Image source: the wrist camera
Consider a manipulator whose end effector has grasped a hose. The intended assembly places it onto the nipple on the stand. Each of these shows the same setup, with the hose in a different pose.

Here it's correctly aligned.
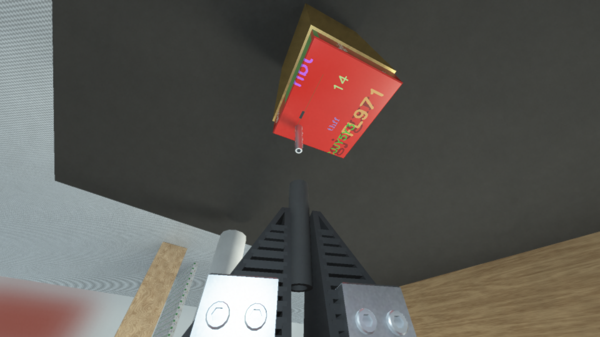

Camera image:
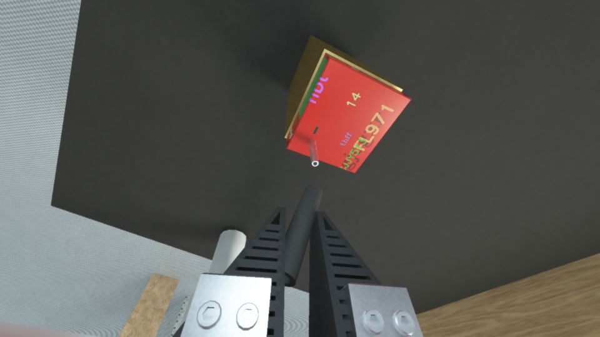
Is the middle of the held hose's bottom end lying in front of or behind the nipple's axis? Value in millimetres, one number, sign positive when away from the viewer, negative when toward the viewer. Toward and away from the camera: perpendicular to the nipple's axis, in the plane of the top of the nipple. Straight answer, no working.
-0.9
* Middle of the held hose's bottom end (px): [313, 191]
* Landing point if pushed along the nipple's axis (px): [310, 162]
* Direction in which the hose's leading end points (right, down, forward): [0.29, -0.53, 0.80]
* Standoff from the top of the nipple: 23.9 mm
